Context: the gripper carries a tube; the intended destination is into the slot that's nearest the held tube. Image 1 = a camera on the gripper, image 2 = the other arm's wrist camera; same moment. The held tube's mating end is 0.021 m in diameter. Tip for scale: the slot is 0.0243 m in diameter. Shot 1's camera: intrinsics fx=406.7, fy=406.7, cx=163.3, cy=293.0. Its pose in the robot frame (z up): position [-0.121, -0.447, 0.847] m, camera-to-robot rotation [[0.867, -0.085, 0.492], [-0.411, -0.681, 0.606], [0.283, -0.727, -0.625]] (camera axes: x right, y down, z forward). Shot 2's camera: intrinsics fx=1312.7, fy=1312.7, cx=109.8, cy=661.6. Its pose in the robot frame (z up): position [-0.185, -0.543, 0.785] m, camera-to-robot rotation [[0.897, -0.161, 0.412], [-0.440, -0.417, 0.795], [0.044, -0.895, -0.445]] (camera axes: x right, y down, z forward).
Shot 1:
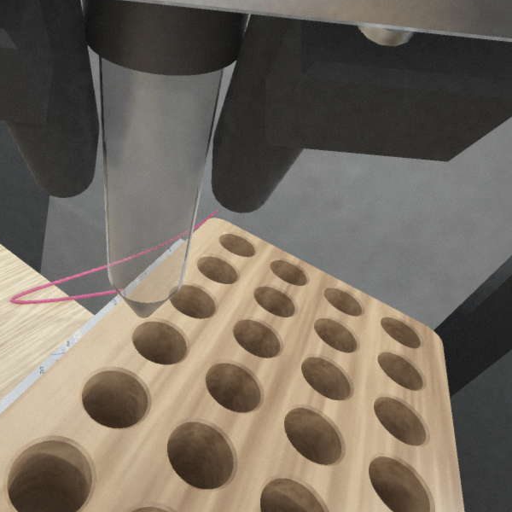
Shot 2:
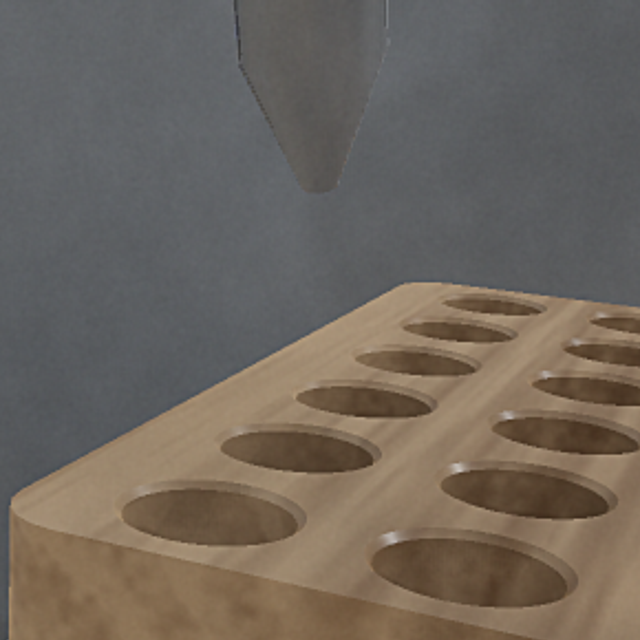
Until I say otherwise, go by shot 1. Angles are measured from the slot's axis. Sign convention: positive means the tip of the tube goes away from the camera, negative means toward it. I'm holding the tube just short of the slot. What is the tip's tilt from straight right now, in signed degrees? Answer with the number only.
14
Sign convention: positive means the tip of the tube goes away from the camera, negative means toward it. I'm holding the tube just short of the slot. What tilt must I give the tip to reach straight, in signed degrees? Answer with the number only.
-14
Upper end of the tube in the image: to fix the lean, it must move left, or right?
right
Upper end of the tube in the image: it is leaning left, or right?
left
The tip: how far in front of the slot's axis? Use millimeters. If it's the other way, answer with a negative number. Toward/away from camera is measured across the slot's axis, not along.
-5.3
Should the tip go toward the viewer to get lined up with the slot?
Yes
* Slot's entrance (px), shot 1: (116,396)
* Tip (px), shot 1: (143,311)
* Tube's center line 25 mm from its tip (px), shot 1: (147,256)
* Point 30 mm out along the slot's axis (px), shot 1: (136,341)
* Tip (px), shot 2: (319,186)
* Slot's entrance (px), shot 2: (297,446)
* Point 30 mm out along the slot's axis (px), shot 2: (319,251)
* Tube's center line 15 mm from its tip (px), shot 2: (314,81)
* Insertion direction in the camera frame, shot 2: [-0.04, 0.89, 0.44]
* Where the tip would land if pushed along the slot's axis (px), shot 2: (292,436)
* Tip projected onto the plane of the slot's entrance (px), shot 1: (117,383)
